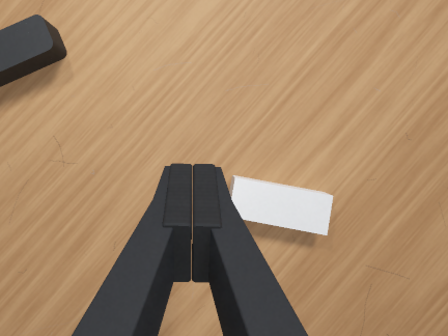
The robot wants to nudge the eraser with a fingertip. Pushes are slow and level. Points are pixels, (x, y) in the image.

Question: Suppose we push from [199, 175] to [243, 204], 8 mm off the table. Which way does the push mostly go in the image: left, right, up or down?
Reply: right

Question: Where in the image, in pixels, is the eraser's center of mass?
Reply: [277, 203]

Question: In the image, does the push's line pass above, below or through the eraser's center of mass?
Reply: Below it

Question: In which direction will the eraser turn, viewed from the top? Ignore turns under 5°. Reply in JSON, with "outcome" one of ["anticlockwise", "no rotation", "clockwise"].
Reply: {"outcome": "anticlockwise"}
